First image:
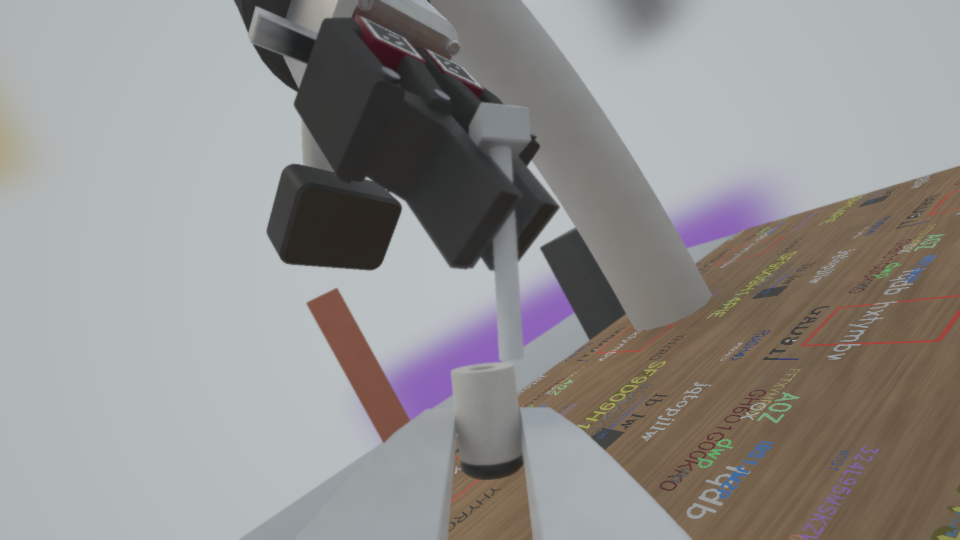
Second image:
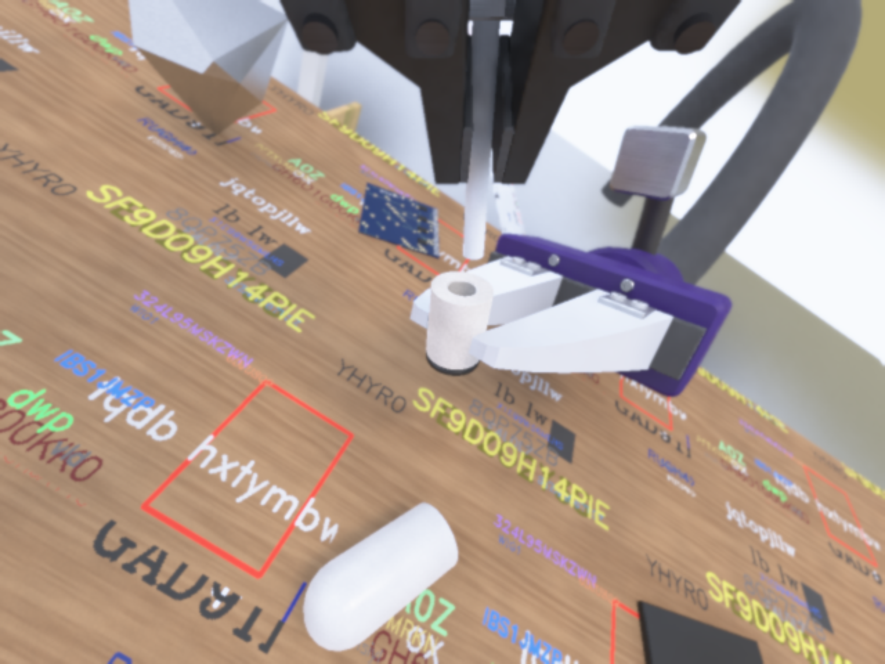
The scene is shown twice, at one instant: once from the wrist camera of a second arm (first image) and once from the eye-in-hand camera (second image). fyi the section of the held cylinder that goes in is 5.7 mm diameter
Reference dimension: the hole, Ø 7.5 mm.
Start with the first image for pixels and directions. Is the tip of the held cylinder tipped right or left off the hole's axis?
left
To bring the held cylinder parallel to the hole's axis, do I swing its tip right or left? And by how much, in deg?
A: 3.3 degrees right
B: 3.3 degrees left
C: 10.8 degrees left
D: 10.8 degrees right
A
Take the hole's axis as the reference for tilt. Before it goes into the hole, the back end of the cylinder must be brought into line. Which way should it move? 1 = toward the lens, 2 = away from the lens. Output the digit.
1
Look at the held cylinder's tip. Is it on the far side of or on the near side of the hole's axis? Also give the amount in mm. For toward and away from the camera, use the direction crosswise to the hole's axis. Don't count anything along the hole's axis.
near side, 12.1 mm
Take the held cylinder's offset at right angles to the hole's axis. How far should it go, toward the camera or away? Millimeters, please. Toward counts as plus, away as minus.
-12.1 mm
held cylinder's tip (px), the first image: (511, 359)
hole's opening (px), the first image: (482, 367)
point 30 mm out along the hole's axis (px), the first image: (470, 253)
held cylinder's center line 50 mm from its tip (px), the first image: (499, 154)
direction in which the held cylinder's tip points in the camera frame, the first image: [0.05, 0.99, -0.14]
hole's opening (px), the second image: (462, 287)
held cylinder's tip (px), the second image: (473, 254)
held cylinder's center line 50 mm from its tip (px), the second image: (486, 27)
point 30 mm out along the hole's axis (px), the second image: (479, 165)
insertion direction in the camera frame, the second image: [-0.09, 0.78, 0.62]
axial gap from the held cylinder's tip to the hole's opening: 2.7 mm
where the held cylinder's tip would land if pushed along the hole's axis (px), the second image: (471, 262)
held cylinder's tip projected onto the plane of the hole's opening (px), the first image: (512, 371)
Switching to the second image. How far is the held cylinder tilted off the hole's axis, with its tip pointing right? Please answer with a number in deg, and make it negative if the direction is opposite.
+4.9
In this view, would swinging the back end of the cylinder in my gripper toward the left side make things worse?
Yes
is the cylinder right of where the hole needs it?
yes
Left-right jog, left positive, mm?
1.6 mm
